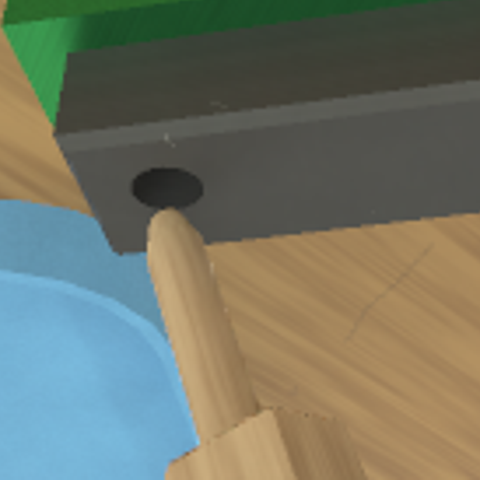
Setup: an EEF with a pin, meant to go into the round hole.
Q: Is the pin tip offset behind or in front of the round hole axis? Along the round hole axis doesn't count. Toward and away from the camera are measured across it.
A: Behind
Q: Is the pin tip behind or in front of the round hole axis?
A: Behind
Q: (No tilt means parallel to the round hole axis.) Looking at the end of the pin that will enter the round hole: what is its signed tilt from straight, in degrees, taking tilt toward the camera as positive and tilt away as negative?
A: -8°
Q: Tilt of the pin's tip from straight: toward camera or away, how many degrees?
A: Away, 8°
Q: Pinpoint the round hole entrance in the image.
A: (167, 188)
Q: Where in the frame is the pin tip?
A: (165, 220)
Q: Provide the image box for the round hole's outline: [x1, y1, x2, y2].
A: [130, 167, 203, 209]
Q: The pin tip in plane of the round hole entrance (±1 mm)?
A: Yes
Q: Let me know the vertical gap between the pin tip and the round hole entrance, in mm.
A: 0.8 mm
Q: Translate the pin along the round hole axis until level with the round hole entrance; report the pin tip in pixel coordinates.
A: (165, 213)
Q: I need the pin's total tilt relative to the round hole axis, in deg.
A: 21°
